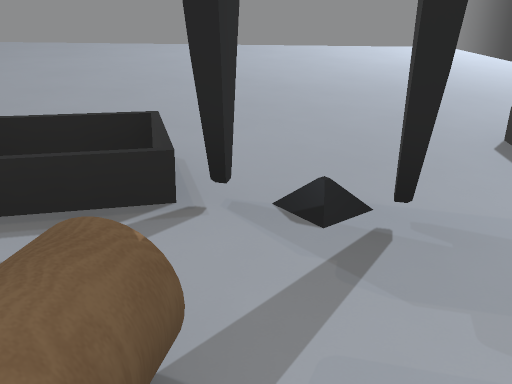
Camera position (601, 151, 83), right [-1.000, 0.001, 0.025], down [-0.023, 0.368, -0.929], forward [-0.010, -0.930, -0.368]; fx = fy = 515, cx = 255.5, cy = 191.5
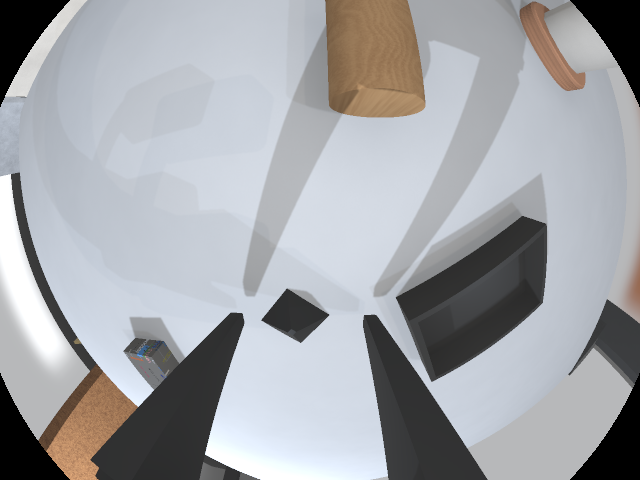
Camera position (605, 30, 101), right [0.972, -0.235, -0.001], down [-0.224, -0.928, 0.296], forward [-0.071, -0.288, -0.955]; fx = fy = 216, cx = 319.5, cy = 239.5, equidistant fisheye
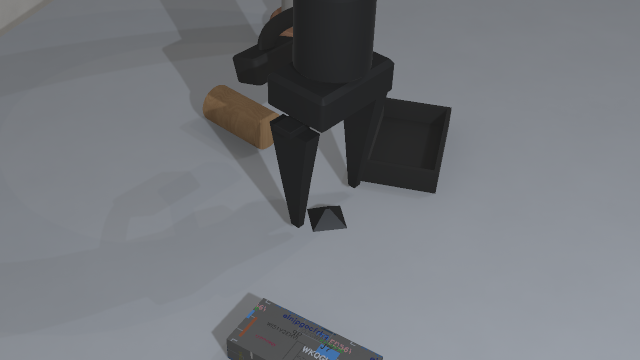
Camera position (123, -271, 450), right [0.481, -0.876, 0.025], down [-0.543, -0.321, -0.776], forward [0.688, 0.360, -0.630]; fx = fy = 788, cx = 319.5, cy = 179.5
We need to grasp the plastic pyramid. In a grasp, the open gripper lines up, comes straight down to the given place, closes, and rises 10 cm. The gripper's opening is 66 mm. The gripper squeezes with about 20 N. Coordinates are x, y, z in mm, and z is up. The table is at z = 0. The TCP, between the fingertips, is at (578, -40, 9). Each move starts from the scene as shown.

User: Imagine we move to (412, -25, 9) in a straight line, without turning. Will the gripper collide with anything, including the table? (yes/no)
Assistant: yes

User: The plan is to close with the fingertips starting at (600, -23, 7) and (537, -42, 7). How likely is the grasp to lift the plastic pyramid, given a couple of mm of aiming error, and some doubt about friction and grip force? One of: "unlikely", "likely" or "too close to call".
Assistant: unlikely

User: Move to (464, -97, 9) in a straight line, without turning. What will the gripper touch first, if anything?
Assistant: The box

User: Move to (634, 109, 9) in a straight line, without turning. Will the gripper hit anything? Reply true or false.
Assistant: true
